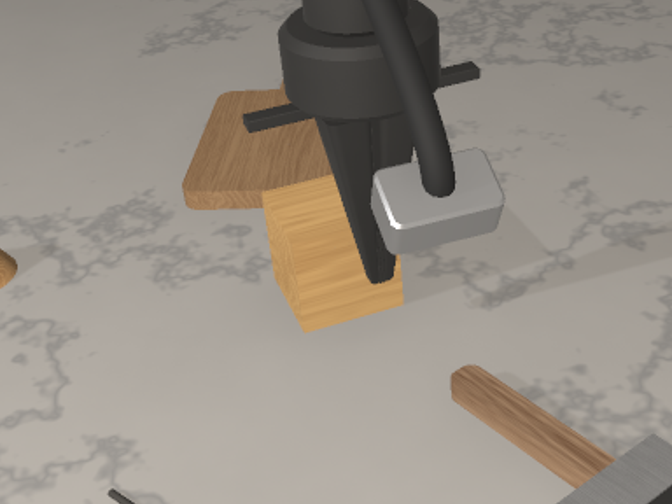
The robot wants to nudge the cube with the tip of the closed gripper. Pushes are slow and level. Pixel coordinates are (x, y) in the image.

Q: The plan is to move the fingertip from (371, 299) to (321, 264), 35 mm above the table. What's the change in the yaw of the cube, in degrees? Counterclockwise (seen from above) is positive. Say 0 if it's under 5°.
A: -8
